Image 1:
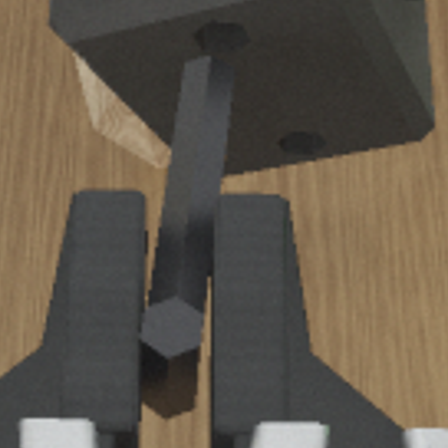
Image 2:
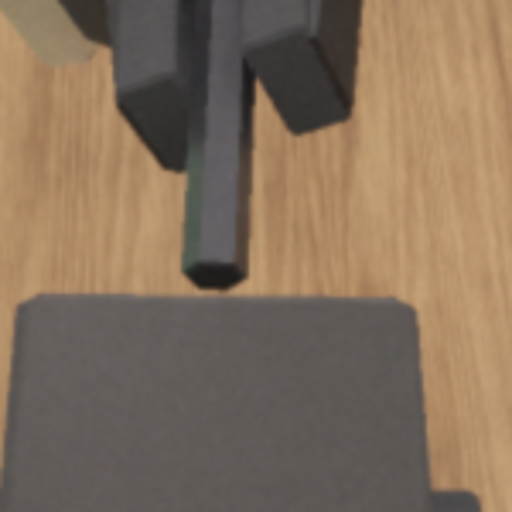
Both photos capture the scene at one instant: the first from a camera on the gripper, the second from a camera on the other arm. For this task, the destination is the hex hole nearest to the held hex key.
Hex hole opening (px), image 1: (221, 37)
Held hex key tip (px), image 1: (210, 71)
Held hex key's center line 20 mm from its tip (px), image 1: (189, 217)
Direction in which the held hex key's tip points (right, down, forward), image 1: [0.10, -0.84, 0.54]
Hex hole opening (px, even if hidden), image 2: (205, 330)
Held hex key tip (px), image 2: (214, 279)
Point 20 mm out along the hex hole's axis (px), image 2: (206, 169)
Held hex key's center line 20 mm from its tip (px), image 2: (222, 103)
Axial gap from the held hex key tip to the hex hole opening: 0.005 m
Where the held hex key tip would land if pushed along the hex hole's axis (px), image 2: (214, 323)
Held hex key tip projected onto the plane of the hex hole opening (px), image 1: (210, 33)

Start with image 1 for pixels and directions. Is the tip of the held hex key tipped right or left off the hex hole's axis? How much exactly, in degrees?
Right, 6°

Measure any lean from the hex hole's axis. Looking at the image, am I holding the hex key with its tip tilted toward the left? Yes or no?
No

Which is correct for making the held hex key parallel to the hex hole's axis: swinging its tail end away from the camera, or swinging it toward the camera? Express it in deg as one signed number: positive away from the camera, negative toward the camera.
7

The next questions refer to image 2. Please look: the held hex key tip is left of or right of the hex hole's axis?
Right

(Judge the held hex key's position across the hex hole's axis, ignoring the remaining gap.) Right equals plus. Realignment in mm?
-1 mm
